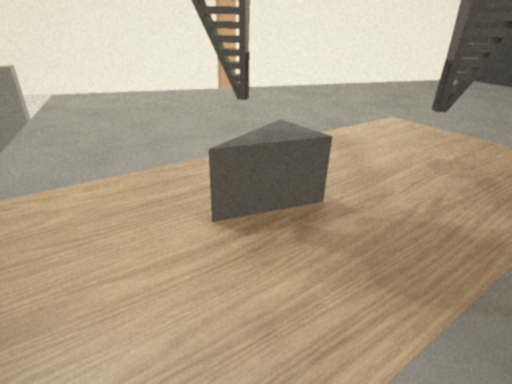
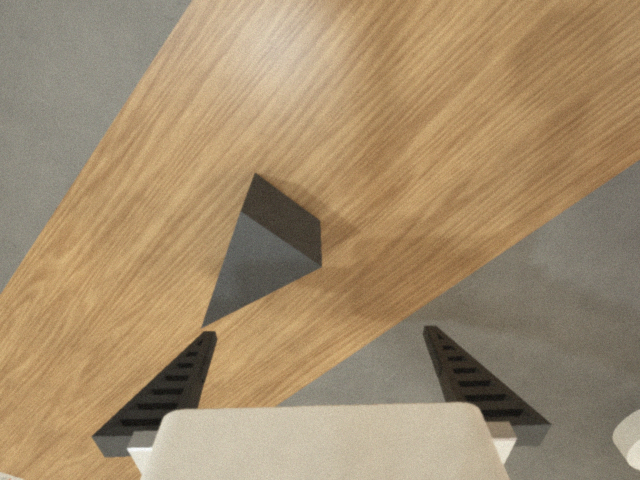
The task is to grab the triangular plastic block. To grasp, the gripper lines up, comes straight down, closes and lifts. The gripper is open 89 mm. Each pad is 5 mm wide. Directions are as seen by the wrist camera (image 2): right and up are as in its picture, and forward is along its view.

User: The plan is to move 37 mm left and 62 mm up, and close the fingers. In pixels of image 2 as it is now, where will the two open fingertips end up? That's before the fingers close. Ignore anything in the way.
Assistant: [131, 190] and [338, 185]

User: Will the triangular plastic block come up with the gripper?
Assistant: No.

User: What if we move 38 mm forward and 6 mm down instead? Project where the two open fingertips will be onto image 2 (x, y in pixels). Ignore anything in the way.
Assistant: [237, 326] and [402, 322]

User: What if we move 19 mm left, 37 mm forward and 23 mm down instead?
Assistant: [200, 359] and [367, 355]

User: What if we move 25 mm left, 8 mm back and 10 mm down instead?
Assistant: [148, 366] and [366, 360]
